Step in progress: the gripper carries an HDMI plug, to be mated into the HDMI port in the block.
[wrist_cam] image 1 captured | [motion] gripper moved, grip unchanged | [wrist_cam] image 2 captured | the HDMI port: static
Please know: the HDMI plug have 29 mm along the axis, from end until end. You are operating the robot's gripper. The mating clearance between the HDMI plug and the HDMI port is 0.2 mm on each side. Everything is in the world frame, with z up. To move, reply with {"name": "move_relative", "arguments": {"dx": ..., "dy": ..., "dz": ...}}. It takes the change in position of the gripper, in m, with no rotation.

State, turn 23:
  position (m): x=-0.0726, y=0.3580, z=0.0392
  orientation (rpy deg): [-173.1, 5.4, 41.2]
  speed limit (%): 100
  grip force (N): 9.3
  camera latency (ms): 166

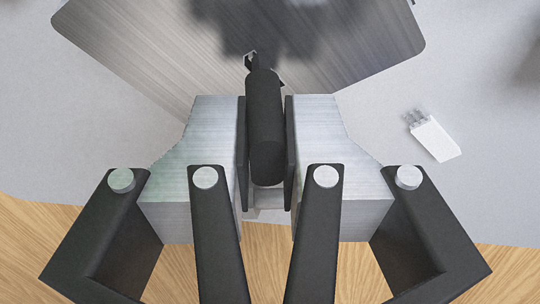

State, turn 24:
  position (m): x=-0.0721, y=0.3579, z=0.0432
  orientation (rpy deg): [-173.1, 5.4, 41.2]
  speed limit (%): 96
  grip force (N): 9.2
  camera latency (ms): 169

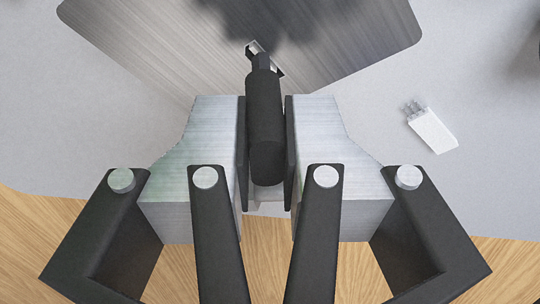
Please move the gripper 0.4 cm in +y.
{"name": "move_relative", "arguments": {"dx": 0.0000, "dy": 0.0040, "dz": 0.0000}}
